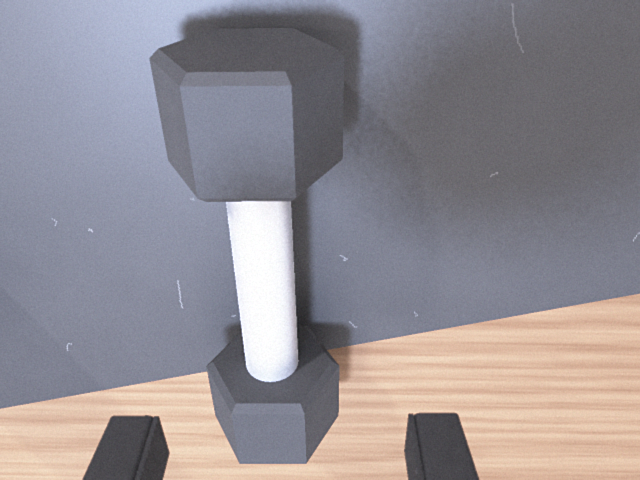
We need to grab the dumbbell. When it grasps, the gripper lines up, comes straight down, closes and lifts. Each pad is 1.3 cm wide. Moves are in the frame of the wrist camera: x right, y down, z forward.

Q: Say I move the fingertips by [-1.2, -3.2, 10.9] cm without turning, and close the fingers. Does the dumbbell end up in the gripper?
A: Yes.

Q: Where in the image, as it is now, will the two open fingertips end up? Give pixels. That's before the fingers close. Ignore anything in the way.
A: [208, 265] and [335, 263]

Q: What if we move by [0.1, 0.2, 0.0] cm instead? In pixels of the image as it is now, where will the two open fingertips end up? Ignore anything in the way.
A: [170, 441] and [411, 439]
